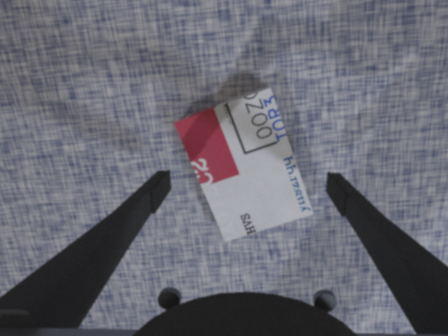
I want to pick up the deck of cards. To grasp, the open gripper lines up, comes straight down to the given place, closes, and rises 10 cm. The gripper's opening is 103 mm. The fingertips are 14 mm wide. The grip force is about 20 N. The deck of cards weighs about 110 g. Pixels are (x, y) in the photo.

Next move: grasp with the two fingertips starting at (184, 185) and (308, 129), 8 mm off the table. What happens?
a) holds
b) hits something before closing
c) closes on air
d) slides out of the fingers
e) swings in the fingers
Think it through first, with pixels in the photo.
Way in: clear.
The fingers overlap it by 12 mm from their tips.
Width at the pads: 70 mm
Once gripped, the pads press on it about 5° from head-on.
Weight: about 110 g
Center of mass: (246, 165), 5 mm horizontally from the middle of where it's gripped
The pads can hold that.
Answer: a
